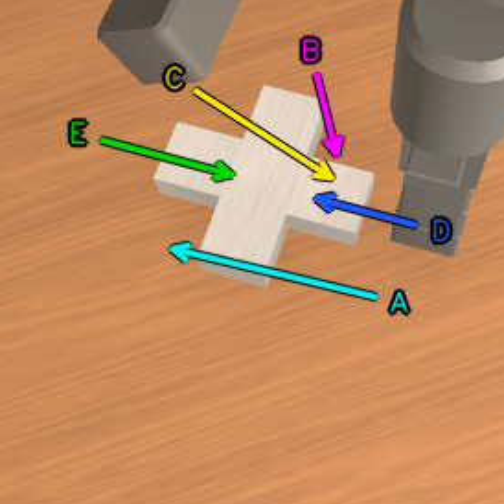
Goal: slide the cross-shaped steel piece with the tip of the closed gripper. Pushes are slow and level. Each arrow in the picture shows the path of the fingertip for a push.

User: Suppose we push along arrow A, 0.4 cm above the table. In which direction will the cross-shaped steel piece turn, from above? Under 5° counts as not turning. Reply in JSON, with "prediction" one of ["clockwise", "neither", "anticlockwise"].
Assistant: {"prediction": "clockwise"}
